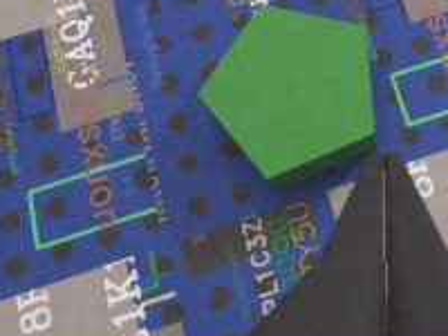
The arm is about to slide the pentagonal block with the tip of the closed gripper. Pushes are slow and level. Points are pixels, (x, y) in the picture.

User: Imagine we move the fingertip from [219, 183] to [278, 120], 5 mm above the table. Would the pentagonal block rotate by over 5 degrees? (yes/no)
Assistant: no
